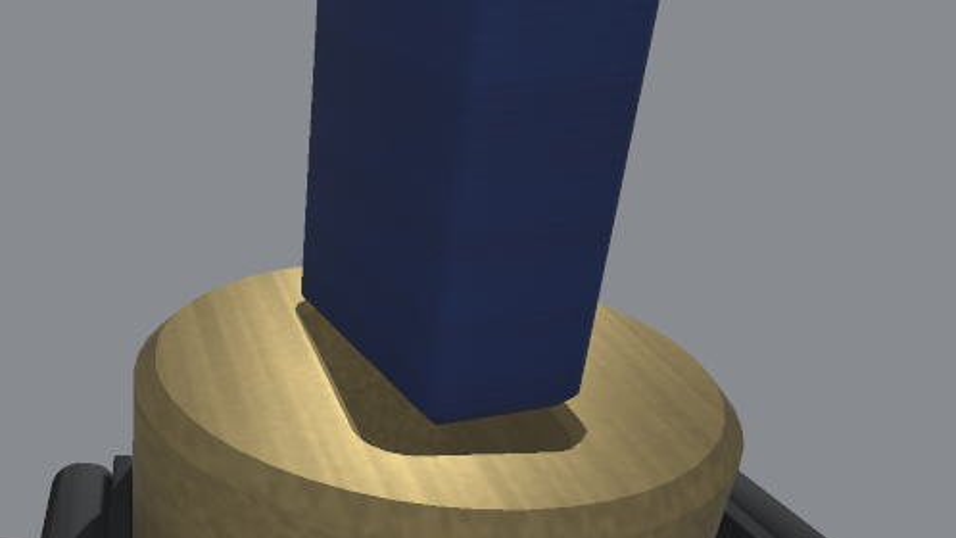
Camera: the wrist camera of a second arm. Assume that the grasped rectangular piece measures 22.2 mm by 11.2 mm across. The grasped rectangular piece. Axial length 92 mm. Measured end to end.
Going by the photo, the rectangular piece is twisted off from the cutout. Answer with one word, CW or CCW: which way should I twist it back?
CW
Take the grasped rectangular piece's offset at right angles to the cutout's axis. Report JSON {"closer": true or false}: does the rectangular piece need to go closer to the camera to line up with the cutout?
{"closer": false}
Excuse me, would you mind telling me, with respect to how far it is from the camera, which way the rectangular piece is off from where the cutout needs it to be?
Too near the camera
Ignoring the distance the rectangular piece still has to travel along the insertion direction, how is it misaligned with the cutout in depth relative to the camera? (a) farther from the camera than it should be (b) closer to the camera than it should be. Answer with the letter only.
b
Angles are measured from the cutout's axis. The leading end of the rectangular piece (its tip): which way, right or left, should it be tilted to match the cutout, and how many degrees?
Left, 2°
